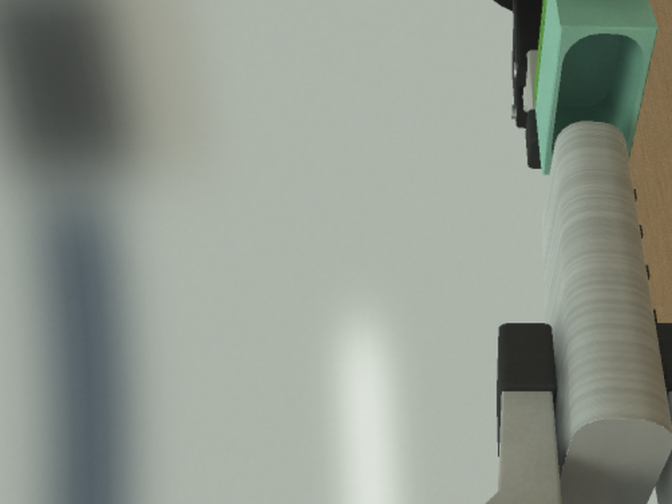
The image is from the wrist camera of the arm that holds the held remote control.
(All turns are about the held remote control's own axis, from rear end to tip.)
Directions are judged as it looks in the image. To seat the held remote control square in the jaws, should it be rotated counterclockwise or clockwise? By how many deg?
Counterclockwise, 5°
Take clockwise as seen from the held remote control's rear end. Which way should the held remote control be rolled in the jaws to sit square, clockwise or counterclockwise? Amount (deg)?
Counterclockwise, 5°
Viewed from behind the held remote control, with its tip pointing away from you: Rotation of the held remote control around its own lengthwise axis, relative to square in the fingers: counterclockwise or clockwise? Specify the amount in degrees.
Clockwise, 5°
